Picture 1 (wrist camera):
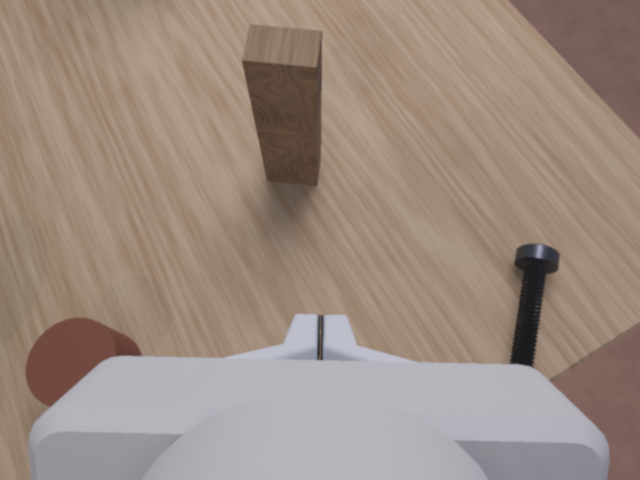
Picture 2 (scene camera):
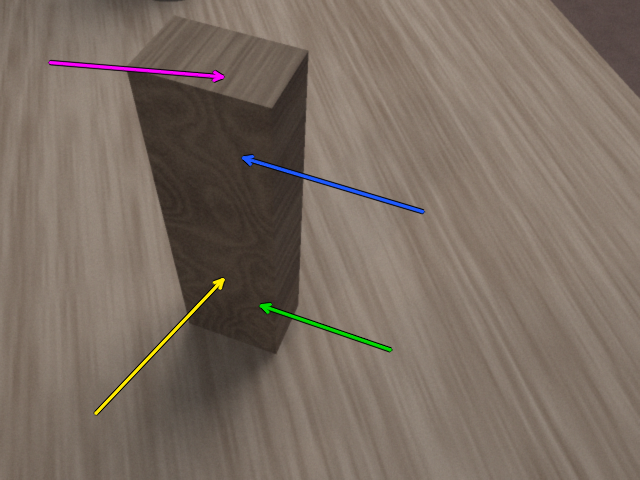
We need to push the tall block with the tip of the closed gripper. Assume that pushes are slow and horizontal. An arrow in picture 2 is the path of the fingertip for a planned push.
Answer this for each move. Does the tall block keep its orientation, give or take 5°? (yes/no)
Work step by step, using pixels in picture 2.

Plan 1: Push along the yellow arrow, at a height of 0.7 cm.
Center of mass: [235, 218]
Path: [96, 413] to [222, 279]
Looking along the push, its line passes 1.2 cm left of the center of mass.
Pushing on the left turns it clockwise.
Answer: no
